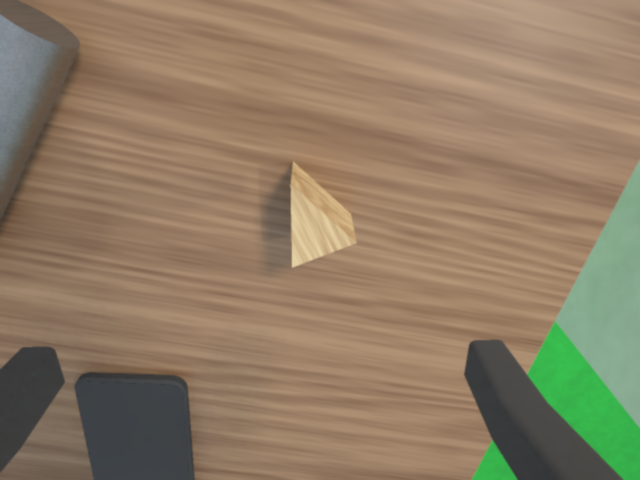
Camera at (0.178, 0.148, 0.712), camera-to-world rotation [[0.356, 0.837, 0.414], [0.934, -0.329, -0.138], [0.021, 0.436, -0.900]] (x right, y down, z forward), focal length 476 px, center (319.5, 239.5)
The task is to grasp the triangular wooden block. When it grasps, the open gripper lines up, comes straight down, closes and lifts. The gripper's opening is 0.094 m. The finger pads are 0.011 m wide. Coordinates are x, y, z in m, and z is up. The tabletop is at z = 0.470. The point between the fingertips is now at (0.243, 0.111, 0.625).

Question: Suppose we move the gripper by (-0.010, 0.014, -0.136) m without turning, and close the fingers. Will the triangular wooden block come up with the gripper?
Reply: No

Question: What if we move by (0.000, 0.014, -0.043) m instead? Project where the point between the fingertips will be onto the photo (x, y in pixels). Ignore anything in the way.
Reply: (318, 257)

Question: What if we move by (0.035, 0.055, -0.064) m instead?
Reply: (454, 272)

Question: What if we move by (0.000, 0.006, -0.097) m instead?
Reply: (298, 201)

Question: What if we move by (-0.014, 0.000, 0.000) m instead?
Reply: (239, 318)
